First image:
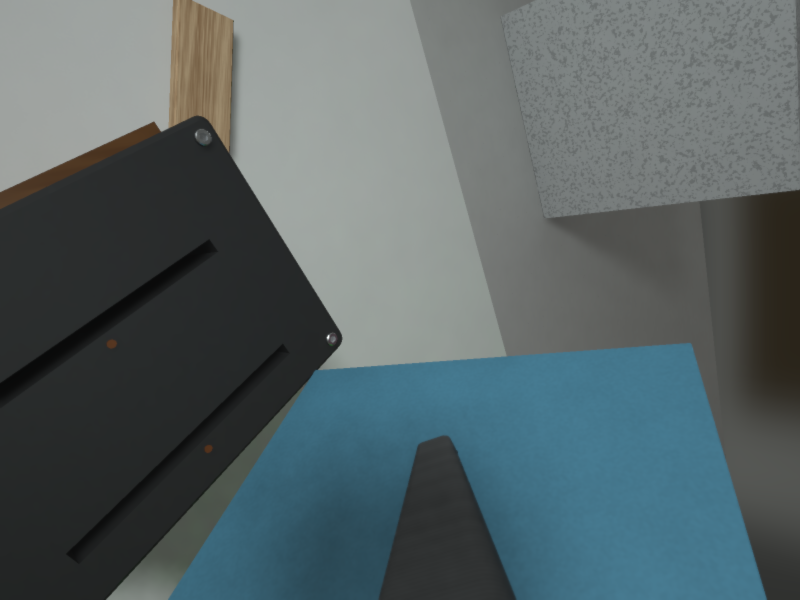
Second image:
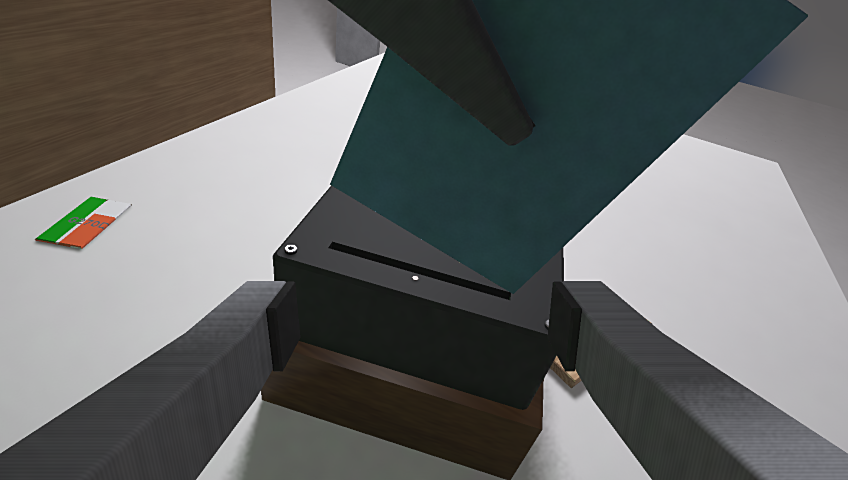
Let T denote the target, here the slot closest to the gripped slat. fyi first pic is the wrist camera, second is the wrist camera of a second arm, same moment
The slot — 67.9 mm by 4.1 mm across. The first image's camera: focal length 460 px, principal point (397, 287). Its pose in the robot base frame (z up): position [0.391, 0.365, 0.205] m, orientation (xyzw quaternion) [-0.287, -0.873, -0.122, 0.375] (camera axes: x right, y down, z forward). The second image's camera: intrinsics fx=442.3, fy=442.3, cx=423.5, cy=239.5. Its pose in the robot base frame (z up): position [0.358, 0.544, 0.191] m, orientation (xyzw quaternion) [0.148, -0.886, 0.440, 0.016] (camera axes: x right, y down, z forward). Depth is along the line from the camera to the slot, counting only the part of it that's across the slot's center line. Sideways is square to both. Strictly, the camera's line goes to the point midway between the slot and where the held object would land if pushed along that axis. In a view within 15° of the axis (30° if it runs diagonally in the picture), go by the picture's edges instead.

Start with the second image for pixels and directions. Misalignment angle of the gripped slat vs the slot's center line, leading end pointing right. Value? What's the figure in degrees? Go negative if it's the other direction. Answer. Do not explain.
-17.5
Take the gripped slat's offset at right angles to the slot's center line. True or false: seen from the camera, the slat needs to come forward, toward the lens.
False
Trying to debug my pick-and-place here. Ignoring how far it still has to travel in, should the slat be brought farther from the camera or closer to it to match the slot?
Farther
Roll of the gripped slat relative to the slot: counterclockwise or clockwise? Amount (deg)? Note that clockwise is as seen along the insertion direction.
2.0° clockwise
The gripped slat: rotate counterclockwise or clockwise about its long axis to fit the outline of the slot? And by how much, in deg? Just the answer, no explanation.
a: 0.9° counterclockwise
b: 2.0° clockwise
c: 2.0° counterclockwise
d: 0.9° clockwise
c
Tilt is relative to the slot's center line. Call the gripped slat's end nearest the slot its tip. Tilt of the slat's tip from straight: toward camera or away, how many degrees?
Away, 6.0°
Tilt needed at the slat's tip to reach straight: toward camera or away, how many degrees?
Toward, 6.0°
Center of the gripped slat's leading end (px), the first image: (255, 474)
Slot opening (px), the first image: (196, 436)
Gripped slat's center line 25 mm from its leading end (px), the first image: (342, 479)
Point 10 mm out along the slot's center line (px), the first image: (214, 445)
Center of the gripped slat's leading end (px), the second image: (424, 237)
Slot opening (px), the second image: (418, 270)
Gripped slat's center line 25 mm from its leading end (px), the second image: (463, 182)
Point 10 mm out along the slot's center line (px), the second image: (423, 248)
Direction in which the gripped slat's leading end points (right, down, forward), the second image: [-0.43, 0.61, 0.66]
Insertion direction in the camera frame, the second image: [-0.16, 0.77, 0.61]
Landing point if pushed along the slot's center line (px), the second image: (415, 284)
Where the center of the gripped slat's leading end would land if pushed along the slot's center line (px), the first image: (215, 452)
